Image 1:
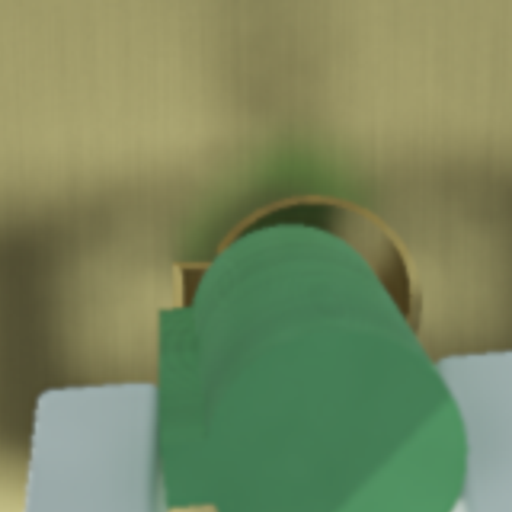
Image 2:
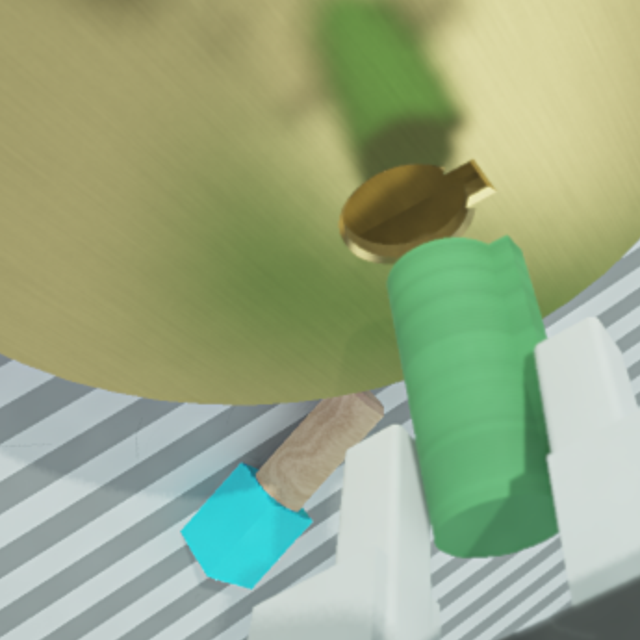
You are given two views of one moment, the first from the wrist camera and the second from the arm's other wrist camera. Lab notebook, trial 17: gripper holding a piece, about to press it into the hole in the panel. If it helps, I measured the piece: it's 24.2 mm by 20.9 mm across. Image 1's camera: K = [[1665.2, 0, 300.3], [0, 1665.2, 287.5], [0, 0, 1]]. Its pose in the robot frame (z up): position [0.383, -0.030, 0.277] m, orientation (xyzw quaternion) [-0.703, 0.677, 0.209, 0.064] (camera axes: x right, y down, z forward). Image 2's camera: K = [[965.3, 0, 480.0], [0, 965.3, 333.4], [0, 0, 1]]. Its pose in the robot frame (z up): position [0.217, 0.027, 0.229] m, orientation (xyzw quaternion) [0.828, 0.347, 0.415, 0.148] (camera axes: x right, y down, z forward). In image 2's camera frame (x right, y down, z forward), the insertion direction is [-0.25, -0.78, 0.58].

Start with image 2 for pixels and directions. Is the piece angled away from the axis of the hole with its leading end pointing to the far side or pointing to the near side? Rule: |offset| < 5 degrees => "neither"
neither
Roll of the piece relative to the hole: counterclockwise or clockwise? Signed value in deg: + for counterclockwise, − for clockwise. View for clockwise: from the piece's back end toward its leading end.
4.4
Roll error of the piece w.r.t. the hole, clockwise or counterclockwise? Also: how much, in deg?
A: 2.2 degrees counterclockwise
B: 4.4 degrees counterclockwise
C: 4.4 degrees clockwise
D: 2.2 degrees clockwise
B
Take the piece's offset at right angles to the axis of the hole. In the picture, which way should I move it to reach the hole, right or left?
left
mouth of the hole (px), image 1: (312, 304)
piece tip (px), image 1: (289, 321)
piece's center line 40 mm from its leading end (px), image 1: (327, 431)
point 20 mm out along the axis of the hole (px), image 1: (318, 346)
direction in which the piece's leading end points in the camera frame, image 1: [-0.09, -0.21, 0.97]
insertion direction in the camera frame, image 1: [-0.02, -0.21, 0.98]
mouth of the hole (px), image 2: (408, 217)
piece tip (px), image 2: (446, 277)
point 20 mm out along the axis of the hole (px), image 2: (433, 299)
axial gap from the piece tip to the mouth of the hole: 16 mm
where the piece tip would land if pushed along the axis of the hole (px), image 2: (426, 214)
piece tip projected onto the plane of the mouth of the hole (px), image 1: (286, 291)
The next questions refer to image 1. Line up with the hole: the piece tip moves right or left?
right
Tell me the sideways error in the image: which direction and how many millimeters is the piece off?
Left, 3 mm
